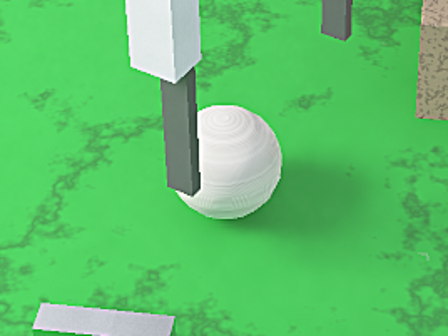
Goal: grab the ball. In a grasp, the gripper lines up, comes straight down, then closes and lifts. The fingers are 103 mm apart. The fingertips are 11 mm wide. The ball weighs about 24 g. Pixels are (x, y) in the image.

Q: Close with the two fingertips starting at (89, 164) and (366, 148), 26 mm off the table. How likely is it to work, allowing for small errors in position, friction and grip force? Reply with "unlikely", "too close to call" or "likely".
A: likely
